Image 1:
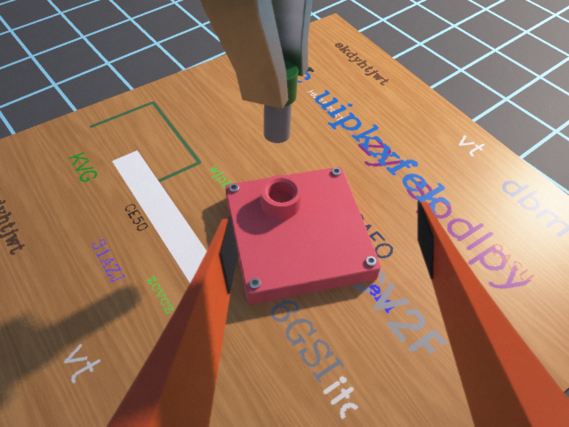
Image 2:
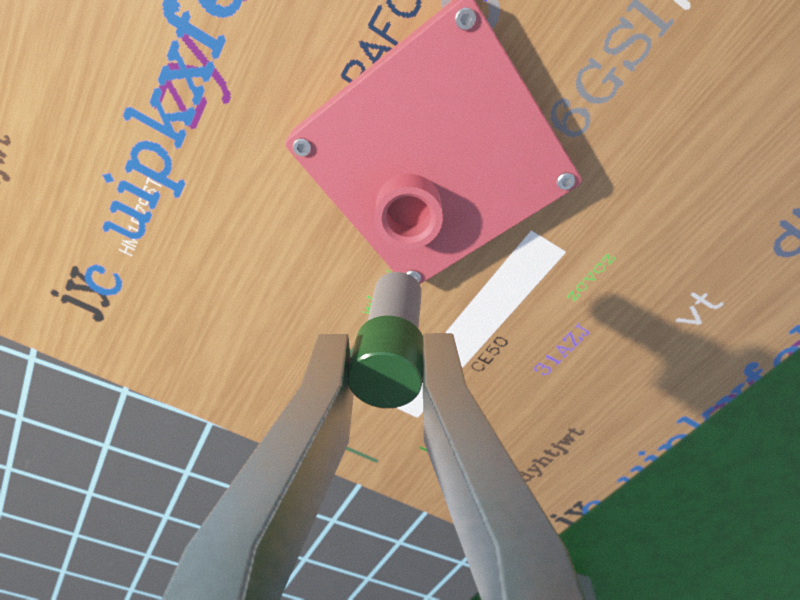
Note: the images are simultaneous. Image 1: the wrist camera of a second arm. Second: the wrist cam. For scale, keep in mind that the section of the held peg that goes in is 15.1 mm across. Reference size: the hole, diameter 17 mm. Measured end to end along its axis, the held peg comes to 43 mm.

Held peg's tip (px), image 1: (277, 134)
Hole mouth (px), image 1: (281, 190)
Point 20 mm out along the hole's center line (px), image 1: (282, 168)
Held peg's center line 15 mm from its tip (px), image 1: (277, 113)
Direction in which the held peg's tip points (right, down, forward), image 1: [-0.04, 0.66, 0.75]
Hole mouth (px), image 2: (408, 218)
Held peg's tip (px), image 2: (398, 291)
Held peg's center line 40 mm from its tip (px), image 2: (385, 375)
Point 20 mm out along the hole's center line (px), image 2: (408, 243)
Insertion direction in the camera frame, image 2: [0.01, -0.55, 0.84]
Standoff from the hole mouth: 43.7 mm
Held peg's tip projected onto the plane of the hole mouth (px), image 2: (400, 230)
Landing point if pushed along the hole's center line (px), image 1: (276, 184)

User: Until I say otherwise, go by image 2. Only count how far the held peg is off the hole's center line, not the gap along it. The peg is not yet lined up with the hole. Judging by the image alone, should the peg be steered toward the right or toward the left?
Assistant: Toward the right

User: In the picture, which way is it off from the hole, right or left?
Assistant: left

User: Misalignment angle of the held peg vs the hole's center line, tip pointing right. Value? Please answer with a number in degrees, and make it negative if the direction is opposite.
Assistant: 4

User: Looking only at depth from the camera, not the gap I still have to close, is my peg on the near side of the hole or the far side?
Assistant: It's on the far side.

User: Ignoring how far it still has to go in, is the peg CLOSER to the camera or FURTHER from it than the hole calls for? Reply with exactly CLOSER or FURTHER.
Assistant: FURTHER

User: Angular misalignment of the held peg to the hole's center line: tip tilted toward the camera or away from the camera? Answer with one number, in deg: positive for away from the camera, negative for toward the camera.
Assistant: -1
